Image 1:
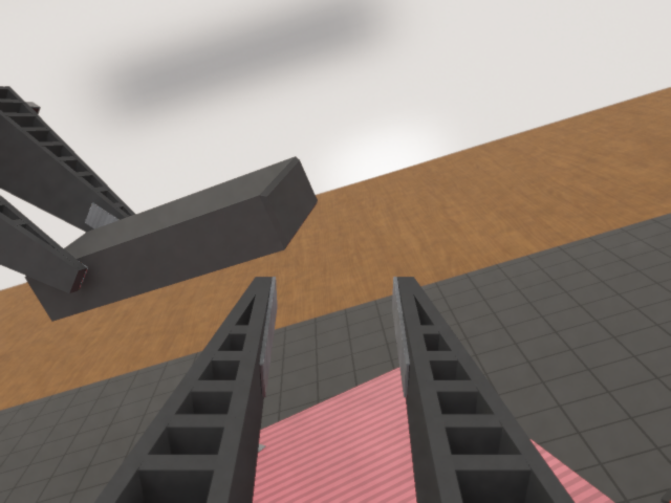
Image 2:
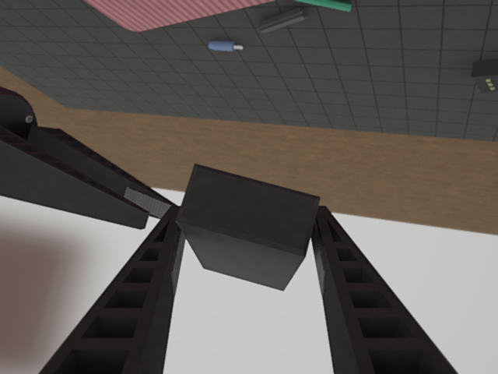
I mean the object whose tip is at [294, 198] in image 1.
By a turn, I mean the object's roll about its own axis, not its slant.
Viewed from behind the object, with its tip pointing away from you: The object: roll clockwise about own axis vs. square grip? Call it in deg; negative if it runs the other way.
+16
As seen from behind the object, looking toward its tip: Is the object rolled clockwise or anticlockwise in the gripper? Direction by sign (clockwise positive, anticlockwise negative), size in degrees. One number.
+16
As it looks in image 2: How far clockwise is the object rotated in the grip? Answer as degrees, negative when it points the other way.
+16
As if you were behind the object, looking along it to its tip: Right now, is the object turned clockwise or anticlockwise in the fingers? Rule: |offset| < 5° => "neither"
Clockwise
